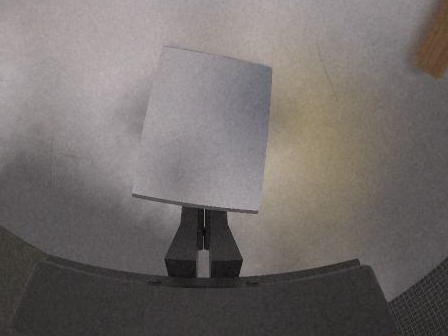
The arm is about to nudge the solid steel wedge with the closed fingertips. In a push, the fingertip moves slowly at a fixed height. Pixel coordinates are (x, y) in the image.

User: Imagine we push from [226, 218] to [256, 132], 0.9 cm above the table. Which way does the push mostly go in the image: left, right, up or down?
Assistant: up

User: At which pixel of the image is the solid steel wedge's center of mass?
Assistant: [204, 133]

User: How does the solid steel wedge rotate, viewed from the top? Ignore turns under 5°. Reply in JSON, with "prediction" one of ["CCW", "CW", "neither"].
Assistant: {"prediction": "CCW"}
